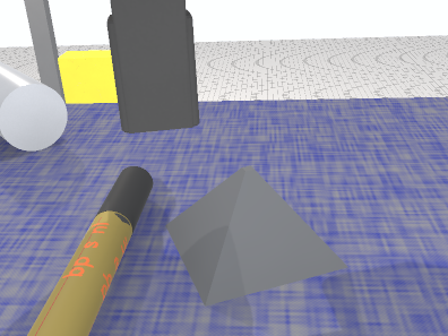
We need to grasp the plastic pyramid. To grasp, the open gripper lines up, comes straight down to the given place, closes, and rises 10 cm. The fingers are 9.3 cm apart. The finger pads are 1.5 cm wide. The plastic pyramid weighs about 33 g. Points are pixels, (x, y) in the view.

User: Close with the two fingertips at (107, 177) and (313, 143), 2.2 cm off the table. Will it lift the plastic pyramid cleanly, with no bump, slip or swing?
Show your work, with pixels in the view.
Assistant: Way in: clear.
Between the pads: nothing. They close 1.7 cm to the side of it.
Answer: No
